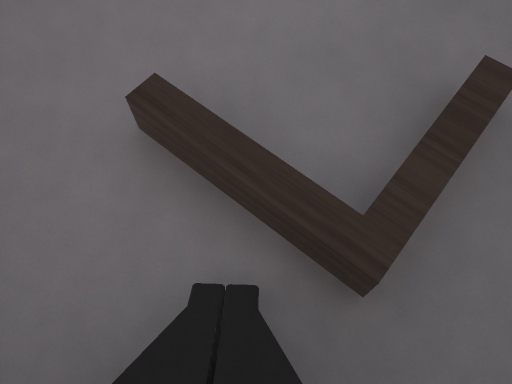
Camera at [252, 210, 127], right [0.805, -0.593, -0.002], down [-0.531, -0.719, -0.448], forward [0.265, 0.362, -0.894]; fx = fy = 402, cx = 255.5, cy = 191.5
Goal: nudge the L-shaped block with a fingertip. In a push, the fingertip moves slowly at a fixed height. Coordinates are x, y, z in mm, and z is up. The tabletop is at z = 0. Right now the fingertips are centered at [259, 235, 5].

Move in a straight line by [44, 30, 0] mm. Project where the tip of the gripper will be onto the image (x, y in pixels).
[281, 157]

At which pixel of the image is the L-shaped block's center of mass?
[337, 166]

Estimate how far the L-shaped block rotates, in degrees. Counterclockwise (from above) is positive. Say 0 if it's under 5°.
-15
